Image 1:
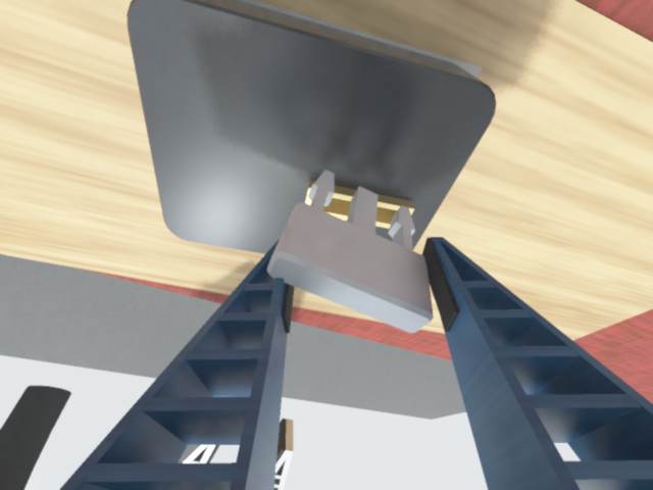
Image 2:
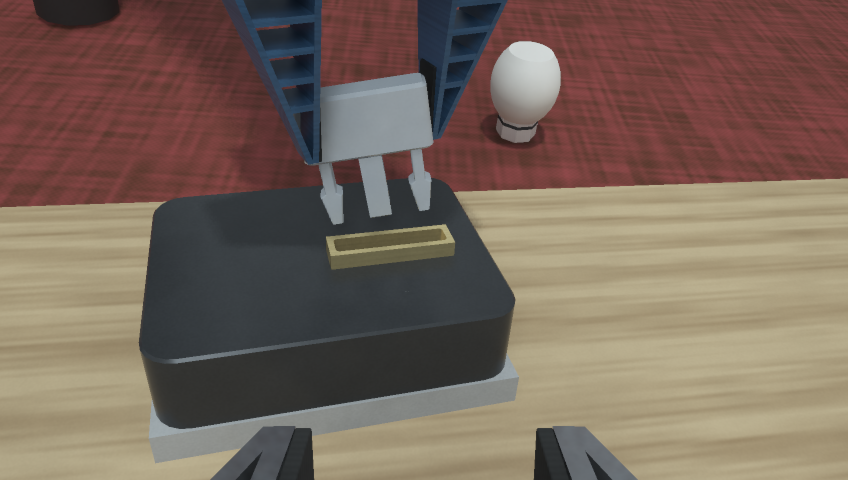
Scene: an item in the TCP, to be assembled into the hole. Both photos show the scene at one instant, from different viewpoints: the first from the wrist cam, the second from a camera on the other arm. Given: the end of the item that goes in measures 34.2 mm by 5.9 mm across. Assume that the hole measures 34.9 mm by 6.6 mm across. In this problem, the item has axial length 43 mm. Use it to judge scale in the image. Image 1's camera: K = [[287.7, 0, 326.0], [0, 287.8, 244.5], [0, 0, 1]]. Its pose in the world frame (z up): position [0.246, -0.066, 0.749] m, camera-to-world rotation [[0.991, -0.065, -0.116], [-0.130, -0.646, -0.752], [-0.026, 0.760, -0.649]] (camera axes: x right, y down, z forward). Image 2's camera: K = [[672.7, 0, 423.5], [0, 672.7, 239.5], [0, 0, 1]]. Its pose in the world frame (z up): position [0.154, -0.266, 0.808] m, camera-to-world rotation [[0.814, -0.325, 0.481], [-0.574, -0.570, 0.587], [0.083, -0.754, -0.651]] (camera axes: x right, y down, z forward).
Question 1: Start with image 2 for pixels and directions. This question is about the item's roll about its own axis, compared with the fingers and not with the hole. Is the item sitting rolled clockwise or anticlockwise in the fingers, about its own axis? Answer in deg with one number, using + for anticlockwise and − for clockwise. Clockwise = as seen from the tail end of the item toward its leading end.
-23
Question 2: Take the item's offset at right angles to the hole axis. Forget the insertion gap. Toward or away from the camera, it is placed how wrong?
Too far away from the camera
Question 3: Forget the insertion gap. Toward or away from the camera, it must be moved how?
Toward the camera
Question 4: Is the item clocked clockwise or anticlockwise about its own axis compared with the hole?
Clockwise
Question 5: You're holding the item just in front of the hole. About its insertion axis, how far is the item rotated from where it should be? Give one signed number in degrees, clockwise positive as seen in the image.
+9°
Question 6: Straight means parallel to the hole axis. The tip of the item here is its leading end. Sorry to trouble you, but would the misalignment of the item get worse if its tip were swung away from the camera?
Yes
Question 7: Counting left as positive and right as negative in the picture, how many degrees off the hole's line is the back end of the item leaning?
10°
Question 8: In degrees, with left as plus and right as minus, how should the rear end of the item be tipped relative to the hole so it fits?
-10°
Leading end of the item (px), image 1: (364, 196)
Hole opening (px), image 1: (358, 210)
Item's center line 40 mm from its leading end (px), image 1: (351, 289)
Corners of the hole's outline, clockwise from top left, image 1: (313, 193), (407, 212), (399, 226), (309, 209)
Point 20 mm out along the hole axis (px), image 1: (364, 248)
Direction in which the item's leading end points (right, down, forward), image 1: [0.17, -0.65, 0.74]
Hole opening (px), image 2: (390, 239)
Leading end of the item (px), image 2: (380, 211)
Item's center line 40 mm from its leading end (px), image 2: (358, 95)
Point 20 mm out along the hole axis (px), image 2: (392, 183)
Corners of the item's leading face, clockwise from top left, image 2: (332, 214), (427, 199), (429, 209), (332, 224)
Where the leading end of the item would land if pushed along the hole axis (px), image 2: (380, 224)
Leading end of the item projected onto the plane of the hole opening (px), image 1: (363, 188)
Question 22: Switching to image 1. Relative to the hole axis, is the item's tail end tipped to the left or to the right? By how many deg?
Left, 9°
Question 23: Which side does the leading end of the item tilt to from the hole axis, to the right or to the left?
Right
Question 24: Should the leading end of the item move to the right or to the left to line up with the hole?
Left
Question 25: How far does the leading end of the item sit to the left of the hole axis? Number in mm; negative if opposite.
-2.7
